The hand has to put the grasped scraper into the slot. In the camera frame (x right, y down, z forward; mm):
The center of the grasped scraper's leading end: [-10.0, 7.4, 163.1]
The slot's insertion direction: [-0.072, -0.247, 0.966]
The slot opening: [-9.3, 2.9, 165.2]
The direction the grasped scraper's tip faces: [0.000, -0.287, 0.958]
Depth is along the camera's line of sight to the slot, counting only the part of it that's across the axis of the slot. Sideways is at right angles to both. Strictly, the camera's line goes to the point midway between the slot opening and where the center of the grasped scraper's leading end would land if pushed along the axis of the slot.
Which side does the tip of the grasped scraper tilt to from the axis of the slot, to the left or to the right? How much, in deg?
Right, 4°
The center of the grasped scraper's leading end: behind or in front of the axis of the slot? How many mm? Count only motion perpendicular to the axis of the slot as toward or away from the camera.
Behind, 3.7 mm
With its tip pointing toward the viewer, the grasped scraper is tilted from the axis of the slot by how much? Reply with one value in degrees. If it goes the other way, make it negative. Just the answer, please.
2
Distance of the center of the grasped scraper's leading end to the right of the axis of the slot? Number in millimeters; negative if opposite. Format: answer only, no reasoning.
-1.1
